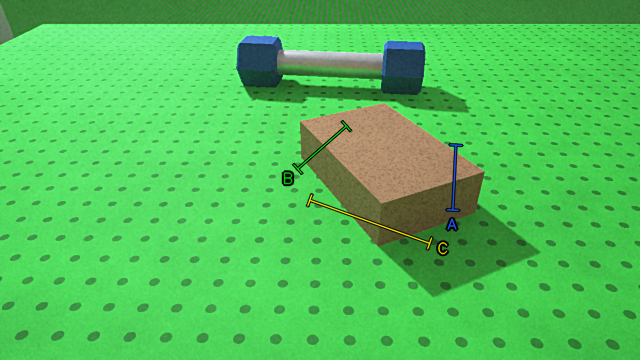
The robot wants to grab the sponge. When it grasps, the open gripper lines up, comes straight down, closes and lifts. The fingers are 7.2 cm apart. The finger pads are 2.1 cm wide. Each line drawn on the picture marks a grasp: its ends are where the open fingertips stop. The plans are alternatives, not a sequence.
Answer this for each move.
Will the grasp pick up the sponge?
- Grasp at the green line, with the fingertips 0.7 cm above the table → No
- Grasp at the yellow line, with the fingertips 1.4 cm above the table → No
